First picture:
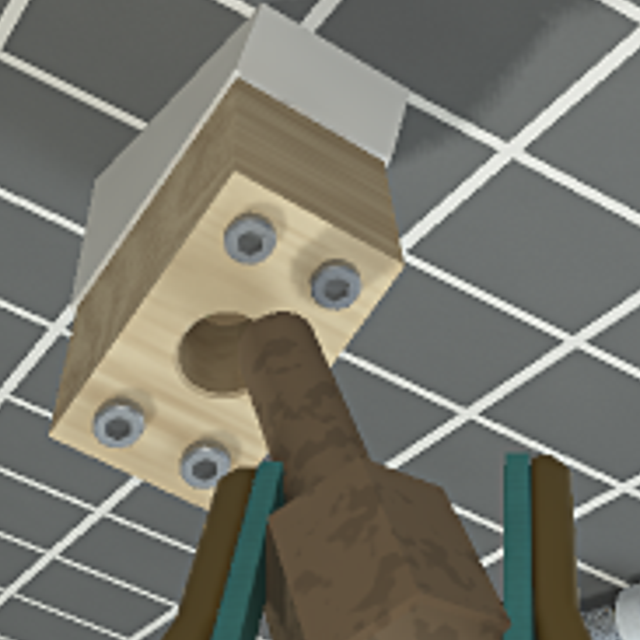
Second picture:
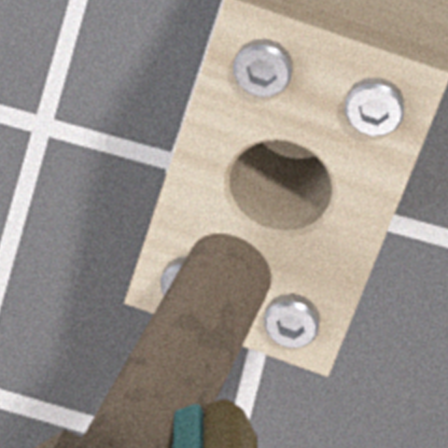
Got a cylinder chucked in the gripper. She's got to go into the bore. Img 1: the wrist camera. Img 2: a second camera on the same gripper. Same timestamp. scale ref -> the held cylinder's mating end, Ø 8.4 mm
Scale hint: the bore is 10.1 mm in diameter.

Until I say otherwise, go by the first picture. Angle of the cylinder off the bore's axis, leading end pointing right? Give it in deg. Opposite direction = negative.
-11
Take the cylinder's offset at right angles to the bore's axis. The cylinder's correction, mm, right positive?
-5.5 mm
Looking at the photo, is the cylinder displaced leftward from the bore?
No
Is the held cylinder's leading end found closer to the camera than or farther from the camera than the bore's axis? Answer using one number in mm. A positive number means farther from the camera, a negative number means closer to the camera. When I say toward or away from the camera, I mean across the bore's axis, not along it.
-4.5
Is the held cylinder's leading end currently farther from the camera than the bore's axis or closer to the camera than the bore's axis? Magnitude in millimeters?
4.5 mm closer
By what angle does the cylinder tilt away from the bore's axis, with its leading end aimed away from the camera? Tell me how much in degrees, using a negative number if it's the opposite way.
1
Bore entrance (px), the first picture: [224, 355]
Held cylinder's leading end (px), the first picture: [276, 347]
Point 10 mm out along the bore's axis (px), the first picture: [223, 411]
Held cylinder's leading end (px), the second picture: [230, 269]
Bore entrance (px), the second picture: [279, 188]
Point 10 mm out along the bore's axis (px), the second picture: [266, 247]
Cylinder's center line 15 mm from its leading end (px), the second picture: [173, 375]
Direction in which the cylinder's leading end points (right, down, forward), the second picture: [0.36, -0.39, 0.85]
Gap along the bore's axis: 5.8 mm
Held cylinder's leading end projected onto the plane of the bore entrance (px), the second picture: [238, 235]
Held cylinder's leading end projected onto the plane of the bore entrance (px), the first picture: [275, 317]
